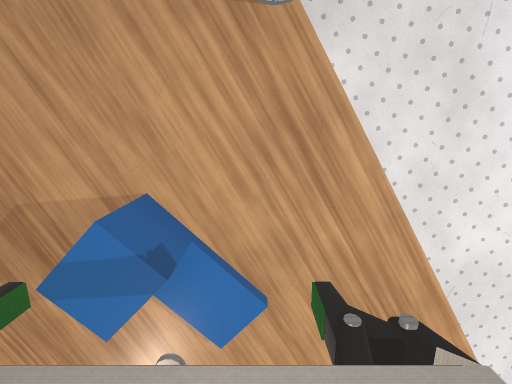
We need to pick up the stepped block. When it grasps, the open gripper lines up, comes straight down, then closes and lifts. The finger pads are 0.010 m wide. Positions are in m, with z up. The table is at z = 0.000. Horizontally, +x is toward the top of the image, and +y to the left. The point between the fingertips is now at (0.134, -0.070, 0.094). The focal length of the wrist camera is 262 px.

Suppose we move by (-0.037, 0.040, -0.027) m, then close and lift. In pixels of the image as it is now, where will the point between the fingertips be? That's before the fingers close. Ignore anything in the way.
(112, 328)

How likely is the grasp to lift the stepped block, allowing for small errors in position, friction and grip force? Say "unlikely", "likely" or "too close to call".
unlikely
